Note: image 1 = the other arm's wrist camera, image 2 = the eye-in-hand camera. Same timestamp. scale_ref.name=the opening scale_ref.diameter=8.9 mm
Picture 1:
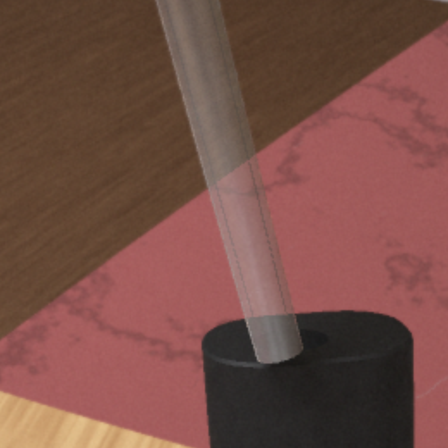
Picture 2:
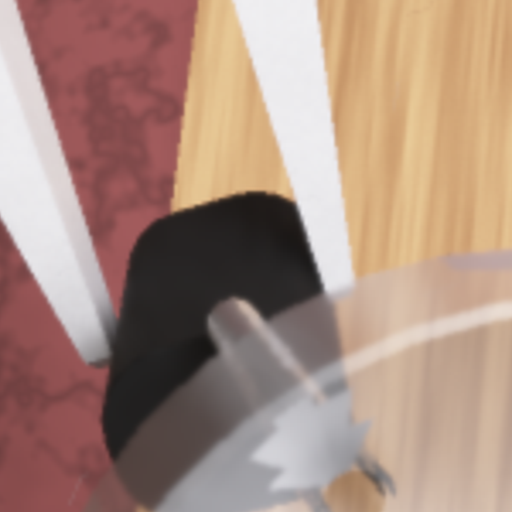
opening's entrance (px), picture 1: (290, 340)
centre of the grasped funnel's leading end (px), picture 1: (280, 353)
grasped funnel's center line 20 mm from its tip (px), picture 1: (232, 172)
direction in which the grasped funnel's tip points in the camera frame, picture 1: [0.24, 0.94, 0.24]
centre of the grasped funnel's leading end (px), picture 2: (233, 324)
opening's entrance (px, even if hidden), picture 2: (241, 407)
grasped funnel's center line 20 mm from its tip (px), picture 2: (274, 384)
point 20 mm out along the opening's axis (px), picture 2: (242, 492)
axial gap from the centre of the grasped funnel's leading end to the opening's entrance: 1 mm
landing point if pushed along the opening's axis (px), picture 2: (233, 319)
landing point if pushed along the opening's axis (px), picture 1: (280, 366)
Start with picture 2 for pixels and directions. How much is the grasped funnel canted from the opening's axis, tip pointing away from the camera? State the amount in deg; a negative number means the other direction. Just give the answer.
+5
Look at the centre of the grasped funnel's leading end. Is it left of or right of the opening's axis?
left
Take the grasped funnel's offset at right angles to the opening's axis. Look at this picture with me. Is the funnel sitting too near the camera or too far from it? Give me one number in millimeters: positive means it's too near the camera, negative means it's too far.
+9 mm
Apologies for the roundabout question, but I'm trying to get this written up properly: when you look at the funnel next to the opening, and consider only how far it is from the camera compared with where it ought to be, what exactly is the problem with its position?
It's too close to the camera
